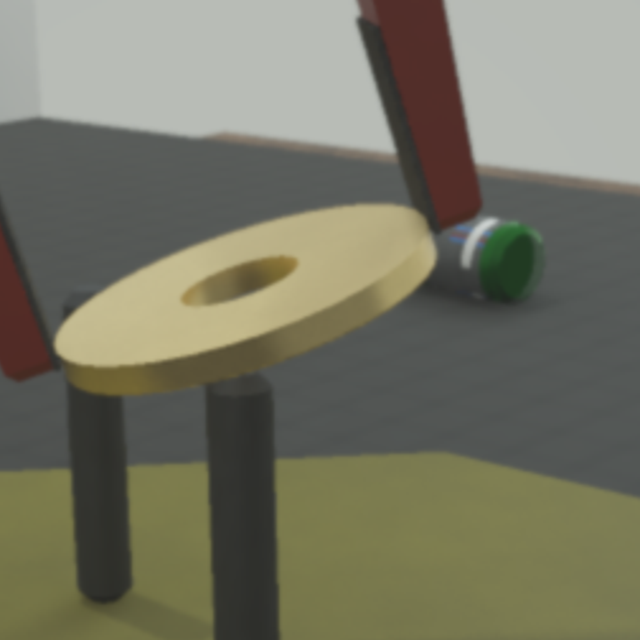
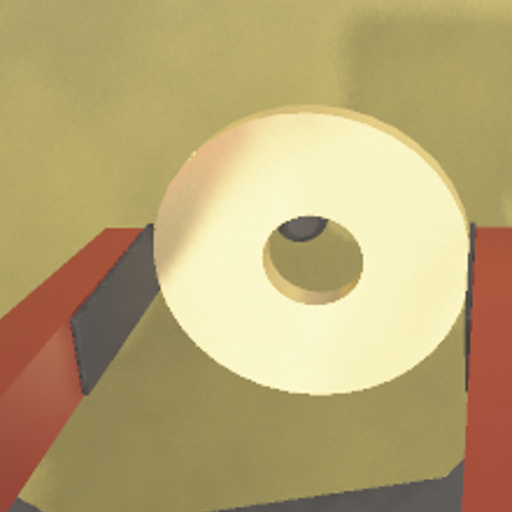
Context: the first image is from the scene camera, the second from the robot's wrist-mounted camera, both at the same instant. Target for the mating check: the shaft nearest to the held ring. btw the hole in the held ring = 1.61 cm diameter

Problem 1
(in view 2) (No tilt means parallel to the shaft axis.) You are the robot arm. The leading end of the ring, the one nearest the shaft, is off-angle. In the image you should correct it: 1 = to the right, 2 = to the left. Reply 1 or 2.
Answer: 2
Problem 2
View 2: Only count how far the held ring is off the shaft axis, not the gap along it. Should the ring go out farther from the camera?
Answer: No
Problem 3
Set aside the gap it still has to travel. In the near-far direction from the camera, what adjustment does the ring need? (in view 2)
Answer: Move it nearer the camera.
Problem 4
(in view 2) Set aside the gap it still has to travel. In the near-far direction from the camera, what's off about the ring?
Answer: It's too far from the camera.
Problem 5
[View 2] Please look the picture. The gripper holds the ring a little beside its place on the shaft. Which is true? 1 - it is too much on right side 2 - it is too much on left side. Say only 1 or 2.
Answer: 1
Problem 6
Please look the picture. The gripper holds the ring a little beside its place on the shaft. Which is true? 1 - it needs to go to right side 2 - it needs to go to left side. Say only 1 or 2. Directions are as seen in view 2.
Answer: 2
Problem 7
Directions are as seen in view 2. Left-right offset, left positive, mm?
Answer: -1 mm
